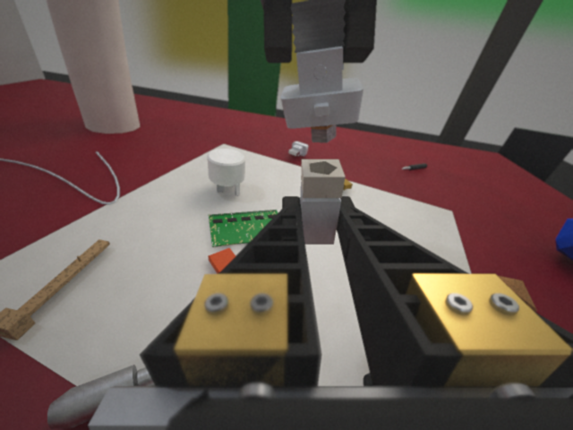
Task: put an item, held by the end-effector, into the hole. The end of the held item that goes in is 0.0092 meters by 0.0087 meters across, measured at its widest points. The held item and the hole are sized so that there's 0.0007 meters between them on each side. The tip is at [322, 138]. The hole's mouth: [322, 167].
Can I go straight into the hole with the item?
No. Tilt the item's back end 7° right and 3° away from the camera, pivoting on its tip. Twist it 6° counterclockwise, as seen from its back end. Shift the item 0.8 mm right and 6.9 mm toward the camera. Then guide it straight in.
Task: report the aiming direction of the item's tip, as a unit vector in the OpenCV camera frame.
[0.13, 0.76, 0.63]
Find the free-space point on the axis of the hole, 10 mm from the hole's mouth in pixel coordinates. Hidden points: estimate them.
[324, 141]
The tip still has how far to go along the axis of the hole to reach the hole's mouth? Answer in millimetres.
8.3 mm
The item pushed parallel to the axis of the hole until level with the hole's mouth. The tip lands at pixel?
[320, 159]
